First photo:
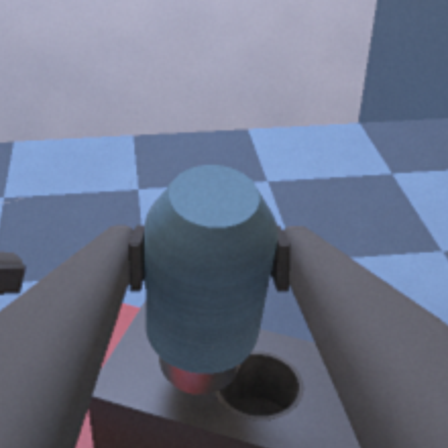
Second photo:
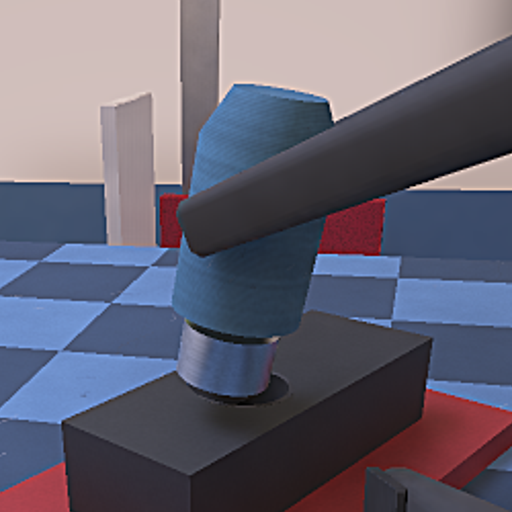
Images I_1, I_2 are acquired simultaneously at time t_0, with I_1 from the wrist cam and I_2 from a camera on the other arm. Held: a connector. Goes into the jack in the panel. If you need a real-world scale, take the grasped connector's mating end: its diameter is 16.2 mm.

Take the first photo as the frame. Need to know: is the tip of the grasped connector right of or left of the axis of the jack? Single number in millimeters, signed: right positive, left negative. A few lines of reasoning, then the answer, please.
Lower end at (198, 365), jack at (258, 384)
Gap along the axis ≈ 4.9 mm
Pushed straight in, it lands at (198, 381)
Its miss has a component of 60.0 px left
Scale that way ≈ 4.83 px/mm
Offset = 60.0 / 4.83 = 12.4 mm
So: -12.4
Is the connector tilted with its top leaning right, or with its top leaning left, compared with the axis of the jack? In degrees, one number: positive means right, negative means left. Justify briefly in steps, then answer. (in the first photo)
Lower end at (198, 365)
30 mm back along its center line: (207, 269)
If it were straight, that would be at (199, 249)
The difference has a component of 9.8 px right
At about 5.69 px/mm, that's 9.8 / 5.69 = 1.7 mm
Its top leans asin(1.7 / 30) = 3° that way, so its lower end points left
So: 3
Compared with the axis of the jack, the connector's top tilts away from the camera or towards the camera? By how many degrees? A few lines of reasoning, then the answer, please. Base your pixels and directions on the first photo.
Lower end at (198, 365)
30 mm back along its center line: (207, 269)
If it were straight, that would be at (199, 249)
The difference has a component of 18.0 px towards the camera
At about 3.56 px/mm, that's 18.0 / 3.56 = 5.1 mm
Its top leans asin(5.1 / 30) = 10° that way, so its lower end points away from the camera
So: Towards, 10°
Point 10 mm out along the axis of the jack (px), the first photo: (261, 349)
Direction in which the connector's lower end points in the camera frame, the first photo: [-0.05, 0.69, 0.72]
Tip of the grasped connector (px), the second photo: (219, 387)
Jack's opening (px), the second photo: (244, 387)
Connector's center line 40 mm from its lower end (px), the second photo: (269, 148)
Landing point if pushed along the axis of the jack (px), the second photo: (219, 412)
